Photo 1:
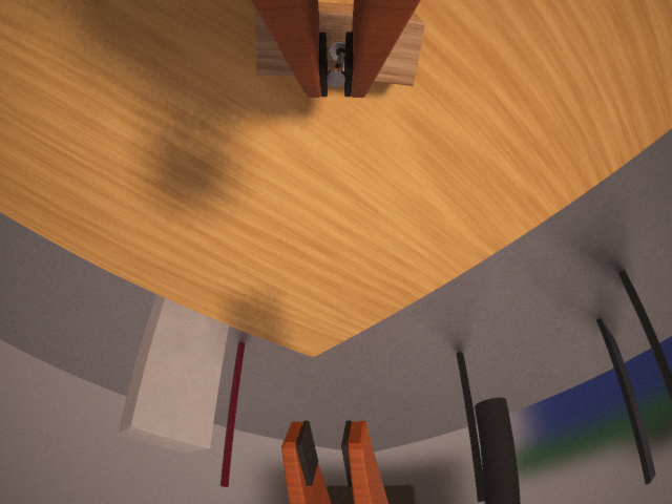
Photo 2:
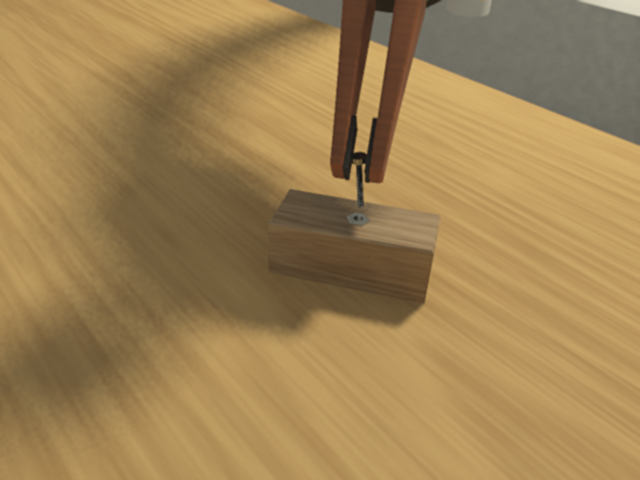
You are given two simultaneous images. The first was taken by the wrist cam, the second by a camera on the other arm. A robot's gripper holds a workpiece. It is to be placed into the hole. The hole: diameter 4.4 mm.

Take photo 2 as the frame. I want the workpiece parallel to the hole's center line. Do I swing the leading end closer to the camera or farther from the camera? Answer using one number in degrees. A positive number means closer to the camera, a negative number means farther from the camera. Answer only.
+3
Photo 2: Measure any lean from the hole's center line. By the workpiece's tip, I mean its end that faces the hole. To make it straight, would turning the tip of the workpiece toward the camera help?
Yes
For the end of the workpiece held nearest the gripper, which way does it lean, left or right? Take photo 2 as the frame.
left
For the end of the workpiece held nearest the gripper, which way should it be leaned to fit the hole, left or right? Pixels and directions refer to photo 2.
right
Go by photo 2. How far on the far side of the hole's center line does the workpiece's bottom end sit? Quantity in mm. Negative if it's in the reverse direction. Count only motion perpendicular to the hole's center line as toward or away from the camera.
+0.1
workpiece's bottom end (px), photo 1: x=341, y=55
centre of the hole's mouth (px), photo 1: x=340, y=52
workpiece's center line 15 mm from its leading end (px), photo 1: x=338, y=68
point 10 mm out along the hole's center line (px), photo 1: x=340, y=58
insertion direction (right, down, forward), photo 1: [0.00, -0.75, 0.67]
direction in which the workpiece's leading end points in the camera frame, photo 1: [0.10, -0.78, 0.62]
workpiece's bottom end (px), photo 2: x=360, y=205
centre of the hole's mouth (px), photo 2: x=358, y=218
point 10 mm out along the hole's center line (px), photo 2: x=360, y=199
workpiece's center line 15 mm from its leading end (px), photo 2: x=359, y=176
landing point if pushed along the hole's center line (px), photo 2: x=359, y=218
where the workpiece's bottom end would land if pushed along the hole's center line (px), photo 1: x=341, y=51
